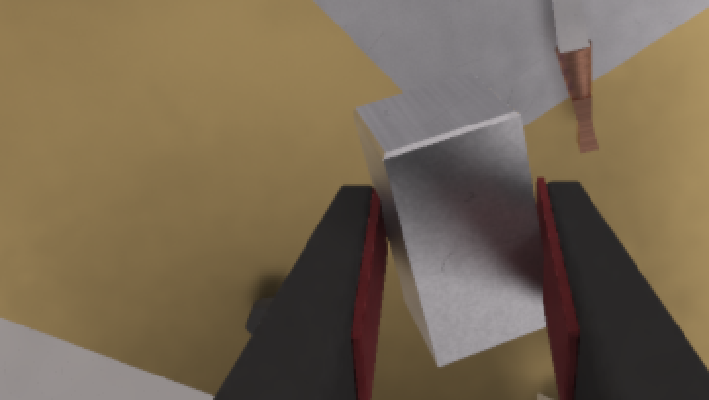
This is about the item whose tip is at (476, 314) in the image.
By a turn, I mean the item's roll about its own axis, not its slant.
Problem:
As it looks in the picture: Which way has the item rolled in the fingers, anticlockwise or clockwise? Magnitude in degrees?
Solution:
18.0° anticlockwise
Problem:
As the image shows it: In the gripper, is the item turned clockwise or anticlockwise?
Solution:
anticlockwise
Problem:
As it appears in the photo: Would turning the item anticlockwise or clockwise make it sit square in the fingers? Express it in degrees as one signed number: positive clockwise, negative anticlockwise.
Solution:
18.0
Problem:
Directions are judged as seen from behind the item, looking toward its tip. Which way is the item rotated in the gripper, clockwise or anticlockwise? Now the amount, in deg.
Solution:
18.0° anticlockwise
